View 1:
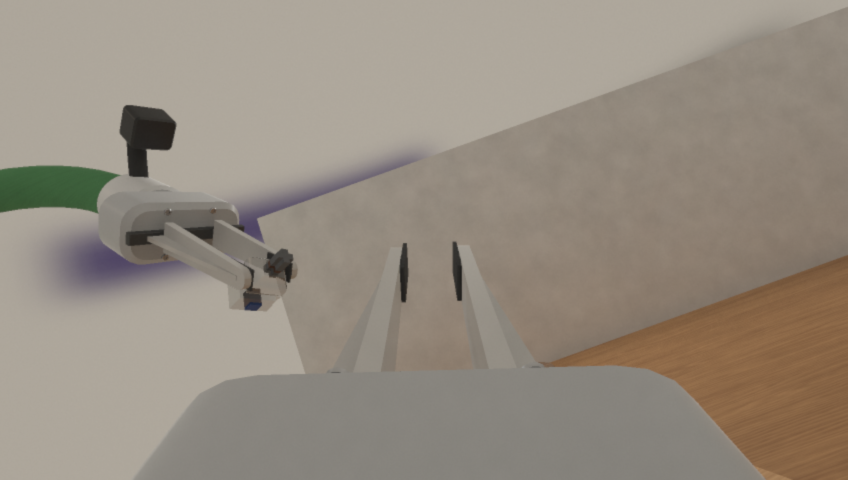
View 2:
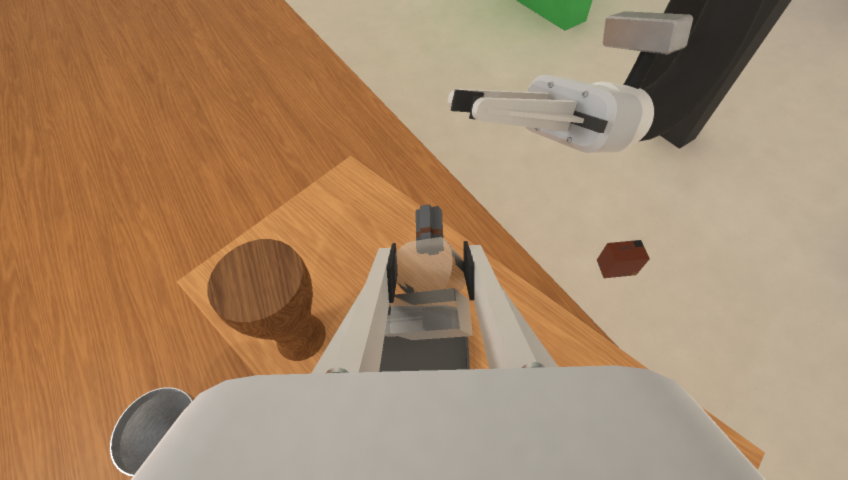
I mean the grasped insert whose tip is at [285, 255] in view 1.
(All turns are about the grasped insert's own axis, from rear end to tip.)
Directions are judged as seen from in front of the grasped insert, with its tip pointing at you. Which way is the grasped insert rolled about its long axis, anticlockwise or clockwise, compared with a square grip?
Clockwise
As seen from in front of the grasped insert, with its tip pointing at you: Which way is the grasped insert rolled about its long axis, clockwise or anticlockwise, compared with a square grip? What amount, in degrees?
Clockwise, 19°
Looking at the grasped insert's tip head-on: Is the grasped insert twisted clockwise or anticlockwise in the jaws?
Clockwise
